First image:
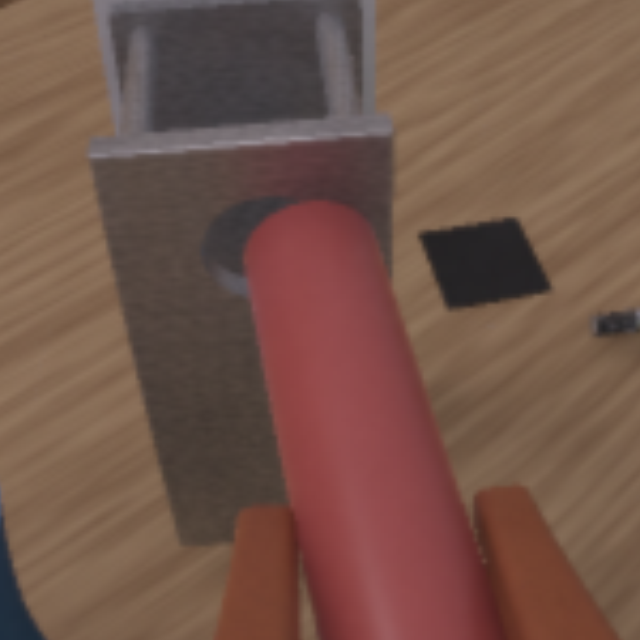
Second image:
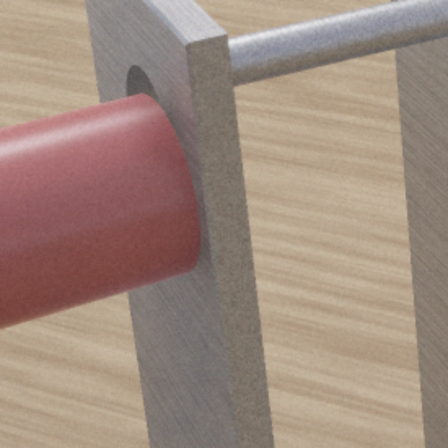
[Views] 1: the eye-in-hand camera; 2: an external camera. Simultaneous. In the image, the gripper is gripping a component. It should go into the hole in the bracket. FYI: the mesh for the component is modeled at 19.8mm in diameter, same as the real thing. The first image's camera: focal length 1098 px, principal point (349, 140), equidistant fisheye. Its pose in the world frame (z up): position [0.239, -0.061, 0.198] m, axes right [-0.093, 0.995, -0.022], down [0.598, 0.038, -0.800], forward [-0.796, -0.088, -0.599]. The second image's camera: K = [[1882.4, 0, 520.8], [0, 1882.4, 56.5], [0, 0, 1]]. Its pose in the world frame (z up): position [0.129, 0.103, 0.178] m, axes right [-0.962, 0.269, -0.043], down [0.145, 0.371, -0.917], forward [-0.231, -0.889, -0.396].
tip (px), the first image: (310, 254)
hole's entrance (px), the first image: (270, 249)
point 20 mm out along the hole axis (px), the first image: (278, 349)
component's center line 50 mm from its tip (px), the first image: (383, 532)
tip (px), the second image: (162, 183)
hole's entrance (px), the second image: (154, 155)
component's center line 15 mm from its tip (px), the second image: (25, 221)
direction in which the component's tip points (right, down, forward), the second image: [0.85, -0.23, 0.48]
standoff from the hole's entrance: 1.0 mm
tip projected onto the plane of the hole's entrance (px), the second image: (171, 181)
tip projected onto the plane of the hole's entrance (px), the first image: (310, 249)
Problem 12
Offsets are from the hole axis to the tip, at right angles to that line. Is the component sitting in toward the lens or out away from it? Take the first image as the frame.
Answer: out
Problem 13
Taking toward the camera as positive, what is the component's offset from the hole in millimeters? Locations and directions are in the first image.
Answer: -0.7 mm
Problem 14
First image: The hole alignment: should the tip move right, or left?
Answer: left
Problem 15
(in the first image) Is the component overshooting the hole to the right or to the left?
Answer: right
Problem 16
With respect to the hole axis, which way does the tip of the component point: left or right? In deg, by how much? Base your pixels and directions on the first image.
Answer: left, 5°
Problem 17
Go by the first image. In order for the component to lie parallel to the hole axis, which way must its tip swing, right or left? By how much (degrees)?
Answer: right, 5°
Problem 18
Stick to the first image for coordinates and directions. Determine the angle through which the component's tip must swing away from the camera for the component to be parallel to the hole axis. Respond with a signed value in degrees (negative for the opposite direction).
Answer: -1
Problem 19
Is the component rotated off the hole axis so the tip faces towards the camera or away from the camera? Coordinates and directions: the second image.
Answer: away
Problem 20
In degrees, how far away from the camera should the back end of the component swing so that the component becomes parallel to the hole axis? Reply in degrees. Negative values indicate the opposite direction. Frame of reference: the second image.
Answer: 5
